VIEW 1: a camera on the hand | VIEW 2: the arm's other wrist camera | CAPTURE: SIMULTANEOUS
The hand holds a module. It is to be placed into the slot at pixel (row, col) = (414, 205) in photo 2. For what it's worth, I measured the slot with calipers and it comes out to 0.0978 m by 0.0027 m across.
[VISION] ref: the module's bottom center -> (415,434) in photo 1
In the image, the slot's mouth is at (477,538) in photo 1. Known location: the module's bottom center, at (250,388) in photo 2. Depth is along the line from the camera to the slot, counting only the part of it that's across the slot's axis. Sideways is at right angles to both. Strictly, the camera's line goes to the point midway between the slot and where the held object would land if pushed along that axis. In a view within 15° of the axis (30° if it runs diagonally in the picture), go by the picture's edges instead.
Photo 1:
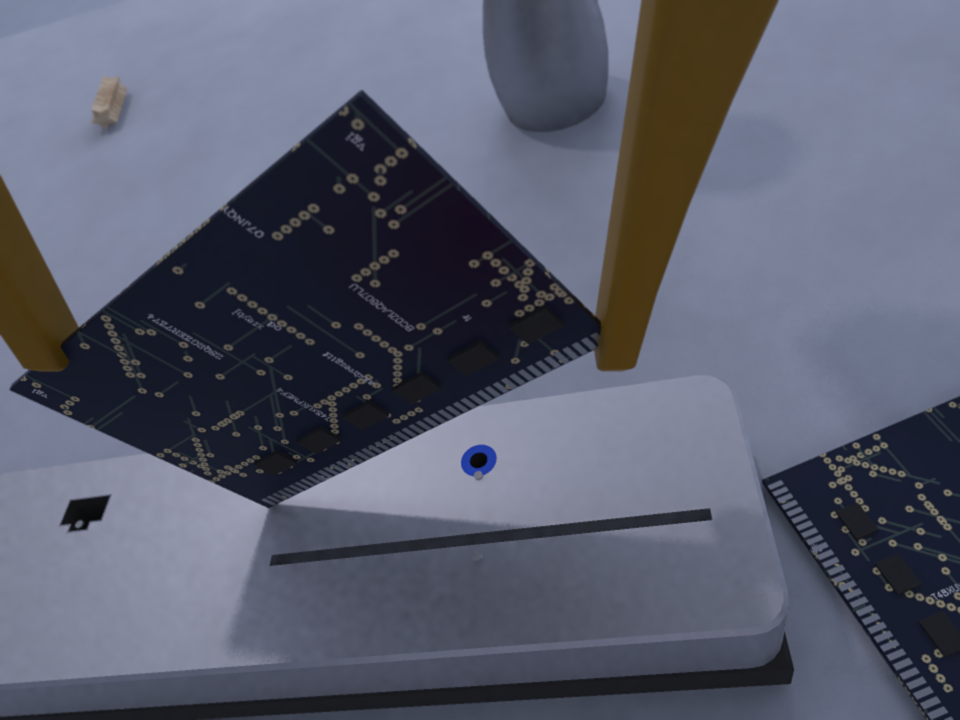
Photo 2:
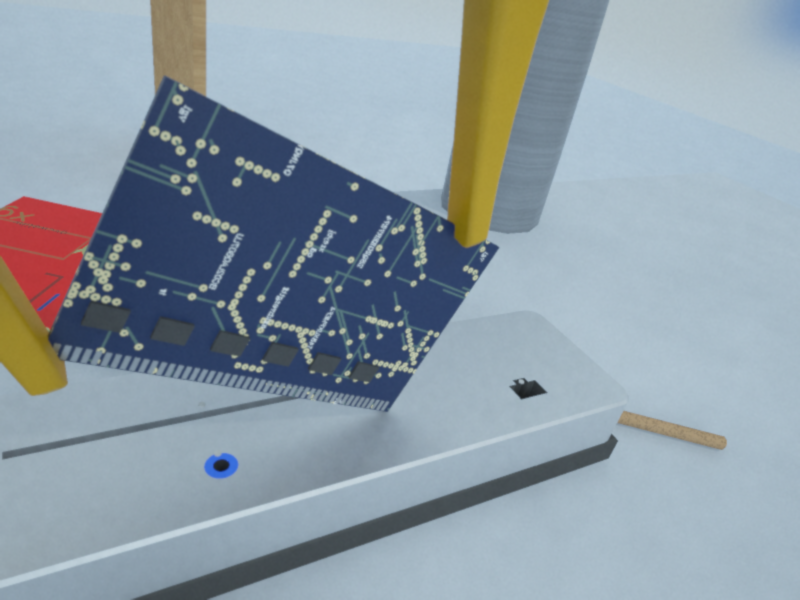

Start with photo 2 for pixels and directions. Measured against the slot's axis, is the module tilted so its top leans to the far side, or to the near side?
Far side

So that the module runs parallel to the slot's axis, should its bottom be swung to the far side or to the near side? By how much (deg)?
Far side, 8 degrees

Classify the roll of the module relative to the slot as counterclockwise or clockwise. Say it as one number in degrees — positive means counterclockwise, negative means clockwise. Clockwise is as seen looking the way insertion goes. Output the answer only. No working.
1

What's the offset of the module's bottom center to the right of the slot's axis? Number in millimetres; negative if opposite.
11.7

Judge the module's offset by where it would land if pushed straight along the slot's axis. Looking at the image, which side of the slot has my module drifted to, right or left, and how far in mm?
Right, 11.7 mm

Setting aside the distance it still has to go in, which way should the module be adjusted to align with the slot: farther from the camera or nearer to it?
Farther

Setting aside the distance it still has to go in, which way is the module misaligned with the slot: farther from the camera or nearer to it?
Nearer

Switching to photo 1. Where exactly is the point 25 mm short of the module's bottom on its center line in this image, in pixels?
(325,377)

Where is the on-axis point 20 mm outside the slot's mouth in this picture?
(452,493)

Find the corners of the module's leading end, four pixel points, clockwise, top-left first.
(276,499), (602,339), (603,346), (275,505)

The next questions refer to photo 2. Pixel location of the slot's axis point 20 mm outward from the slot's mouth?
(204,360)

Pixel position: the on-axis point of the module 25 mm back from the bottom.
(296,310)

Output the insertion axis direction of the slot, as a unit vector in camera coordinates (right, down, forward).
[-0.17, 0.83, 0.53]

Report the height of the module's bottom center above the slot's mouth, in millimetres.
20.6 mm

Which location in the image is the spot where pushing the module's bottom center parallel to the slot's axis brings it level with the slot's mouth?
(247,444)

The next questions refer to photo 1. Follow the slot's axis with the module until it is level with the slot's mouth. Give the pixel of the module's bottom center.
(443,483)

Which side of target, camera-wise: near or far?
Far.
